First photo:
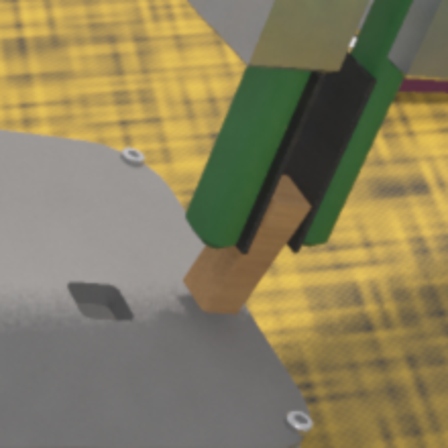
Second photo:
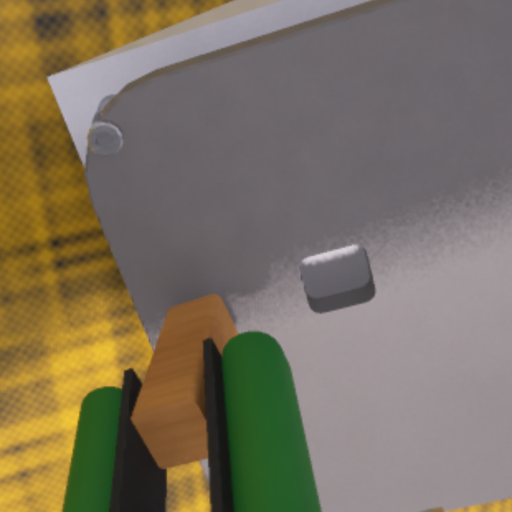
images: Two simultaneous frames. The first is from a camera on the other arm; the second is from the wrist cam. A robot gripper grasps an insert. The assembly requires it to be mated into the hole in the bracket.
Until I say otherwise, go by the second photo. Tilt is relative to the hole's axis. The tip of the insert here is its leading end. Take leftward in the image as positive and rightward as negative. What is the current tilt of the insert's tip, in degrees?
-7°

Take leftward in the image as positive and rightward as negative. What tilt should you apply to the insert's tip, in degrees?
7°

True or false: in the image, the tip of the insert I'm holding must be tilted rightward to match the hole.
False

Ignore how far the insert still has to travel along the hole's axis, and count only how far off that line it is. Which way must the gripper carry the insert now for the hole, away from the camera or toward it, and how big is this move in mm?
Toward the camera, 2.8 mm.

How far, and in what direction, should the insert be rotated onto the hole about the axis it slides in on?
7 degrees clockwise

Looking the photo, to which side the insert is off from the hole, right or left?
Left

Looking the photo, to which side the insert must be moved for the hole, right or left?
Right

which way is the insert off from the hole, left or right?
left

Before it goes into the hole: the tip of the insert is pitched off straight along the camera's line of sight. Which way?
Away from the lens
